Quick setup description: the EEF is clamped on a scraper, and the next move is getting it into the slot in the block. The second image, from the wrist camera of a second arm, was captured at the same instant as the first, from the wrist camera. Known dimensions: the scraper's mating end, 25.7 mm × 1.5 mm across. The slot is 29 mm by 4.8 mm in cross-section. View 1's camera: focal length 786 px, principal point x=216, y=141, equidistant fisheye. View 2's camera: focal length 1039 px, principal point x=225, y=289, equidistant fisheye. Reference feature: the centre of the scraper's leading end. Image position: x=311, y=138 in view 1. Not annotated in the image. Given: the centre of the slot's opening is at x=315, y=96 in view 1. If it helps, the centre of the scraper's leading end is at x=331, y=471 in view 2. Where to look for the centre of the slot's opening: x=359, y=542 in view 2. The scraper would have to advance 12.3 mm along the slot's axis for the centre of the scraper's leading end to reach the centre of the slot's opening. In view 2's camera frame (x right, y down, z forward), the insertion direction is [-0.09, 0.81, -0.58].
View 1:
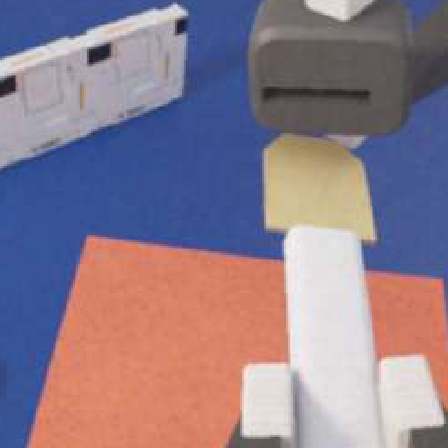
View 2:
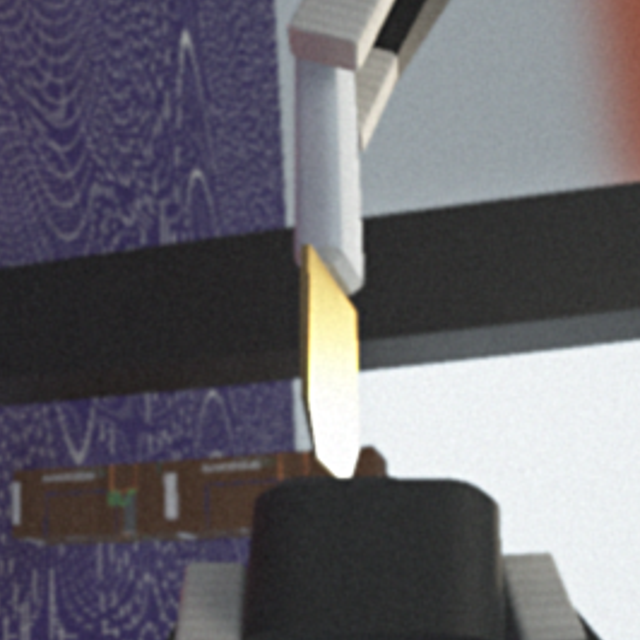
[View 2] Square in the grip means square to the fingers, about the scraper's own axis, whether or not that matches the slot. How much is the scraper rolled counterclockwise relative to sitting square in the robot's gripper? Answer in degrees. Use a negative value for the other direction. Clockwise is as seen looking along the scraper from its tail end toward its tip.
-15
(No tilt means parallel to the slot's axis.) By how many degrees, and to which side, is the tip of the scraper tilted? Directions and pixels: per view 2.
3° to the right
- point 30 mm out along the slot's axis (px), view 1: x=307, y=167
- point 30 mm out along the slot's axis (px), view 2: x=364, y=375
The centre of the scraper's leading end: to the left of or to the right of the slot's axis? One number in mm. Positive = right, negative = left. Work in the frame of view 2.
-5
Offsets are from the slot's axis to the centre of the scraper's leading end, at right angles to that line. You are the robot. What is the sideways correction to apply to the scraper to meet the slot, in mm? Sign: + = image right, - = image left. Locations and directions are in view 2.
+5 mm
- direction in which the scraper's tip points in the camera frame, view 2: [-0.03, 0.88, -0.48]
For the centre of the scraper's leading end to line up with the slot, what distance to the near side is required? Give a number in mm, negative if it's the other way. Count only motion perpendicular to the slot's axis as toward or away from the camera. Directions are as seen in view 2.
1
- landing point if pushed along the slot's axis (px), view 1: x=314, y=111
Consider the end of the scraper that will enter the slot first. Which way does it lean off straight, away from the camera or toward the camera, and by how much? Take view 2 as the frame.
Away from the camera, 8°
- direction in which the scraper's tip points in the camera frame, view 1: [0.02, -0.64, 0.77]
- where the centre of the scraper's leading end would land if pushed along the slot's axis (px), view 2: x=327, y=542
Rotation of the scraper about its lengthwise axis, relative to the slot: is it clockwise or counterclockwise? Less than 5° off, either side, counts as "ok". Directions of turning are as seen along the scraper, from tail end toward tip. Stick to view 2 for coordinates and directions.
clockwise
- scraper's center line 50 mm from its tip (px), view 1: x=326, y=287
